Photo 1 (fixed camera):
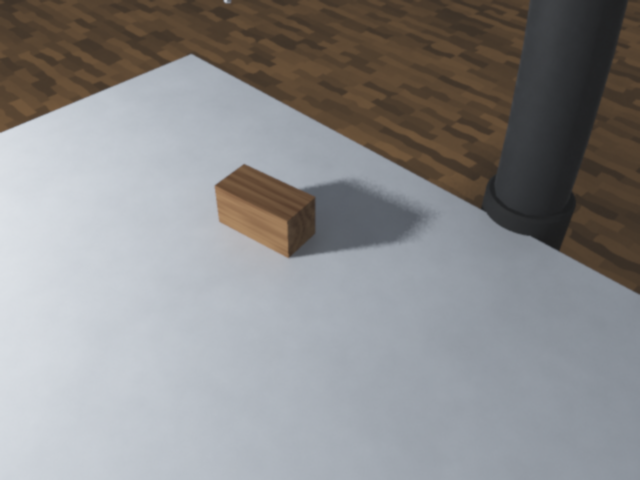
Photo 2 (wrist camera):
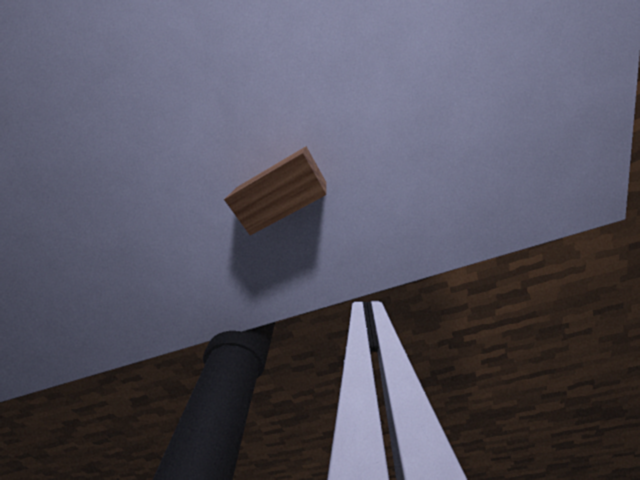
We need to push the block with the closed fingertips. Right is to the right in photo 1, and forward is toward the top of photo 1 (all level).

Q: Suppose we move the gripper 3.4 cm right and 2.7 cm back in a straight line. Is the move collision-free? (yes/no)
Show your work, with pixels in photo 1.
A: Path of the gripper's tip: [225, 0] to [263, 14]
Height above the table: 20.5 cm to 20.5 cm
Nothing is in the way.
Answer: yes
